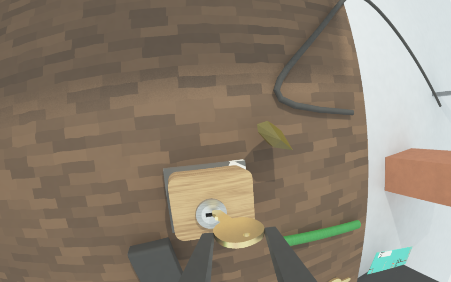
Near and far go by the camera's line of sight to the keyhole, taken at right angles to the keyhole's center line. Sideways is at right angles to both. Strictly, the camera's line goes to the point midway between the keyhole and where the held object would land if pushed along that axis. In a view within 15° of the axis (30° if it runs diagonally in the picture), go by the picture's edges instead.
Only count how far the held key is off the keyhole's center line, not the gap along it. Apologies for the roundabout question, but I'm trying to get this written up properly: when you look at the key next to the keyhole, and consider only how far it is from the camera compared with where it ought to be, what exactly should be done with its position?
Move it farther from the camera
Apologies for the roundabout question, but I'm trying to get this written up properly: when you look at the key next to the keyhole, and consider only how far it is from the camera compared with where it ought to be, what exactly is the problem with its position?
It's too close to the camera
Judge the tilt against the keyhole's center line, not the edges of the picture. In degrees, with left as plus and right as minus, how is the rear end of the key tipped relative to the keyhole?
-12°
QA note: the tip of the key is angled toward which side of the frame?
Left
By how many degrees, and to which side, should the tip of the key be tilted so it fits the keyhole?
12° to the right
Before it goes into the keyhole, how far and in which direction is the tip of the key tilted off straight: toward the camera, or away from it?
8° toward the camera
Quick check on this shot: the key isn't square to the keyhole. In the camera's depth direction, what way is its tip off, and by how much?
Toward the camera, 8°
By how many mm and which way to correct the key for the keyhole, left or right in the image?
2.0 mm left
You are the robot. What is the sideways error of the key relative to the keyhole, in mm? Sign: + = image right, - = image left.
+2.0 mm
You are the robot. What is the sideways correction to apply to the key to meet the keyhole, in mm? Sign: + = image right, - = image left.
-2.0 mm
